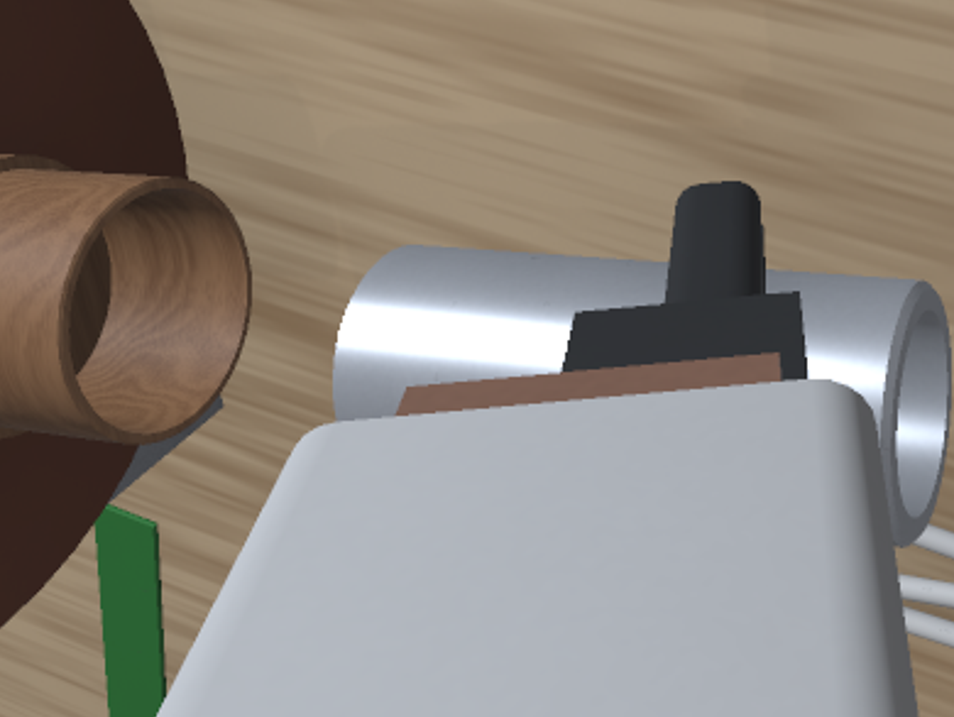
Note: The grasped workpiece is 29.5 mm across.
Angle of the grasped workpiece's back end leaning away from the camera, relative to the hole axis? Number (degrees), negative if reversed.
0
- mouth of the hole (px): [165, 309]
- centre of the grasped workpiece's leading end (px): [404, 359]
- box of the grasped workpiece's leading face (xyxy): [332, 245, 465, 476]
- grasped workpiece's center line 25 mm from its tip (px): [576, 377]
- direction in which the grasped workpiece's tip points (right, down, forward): [-0.94, -0.02, 0.35]
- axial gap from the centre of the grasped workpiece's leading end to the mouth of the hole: 39.8 mm
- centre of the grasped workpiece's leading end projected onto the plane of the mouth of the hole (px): [158, 334]
